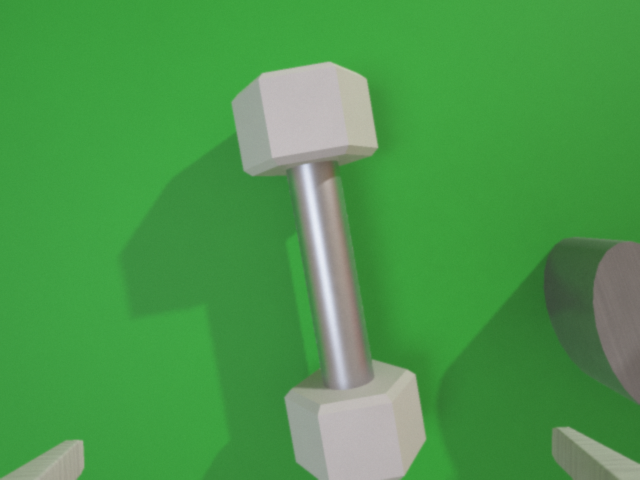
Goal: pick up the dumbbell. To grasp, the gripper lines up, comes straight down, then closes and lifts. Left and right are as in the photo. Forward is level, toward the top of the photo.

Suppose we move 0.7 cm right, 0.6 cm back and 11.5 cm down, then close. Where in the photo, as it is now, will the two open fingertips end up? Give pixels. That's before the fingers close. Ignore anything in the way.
(215, 345) and (444, 339)

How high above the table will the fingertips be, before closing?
2.2 cm

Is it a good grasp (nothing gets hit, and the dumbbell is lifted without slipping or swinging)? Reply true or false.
false

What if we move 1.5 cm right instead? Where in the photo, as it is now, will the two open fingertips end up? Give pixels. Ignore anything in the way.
(150, 453) and (616, 440)
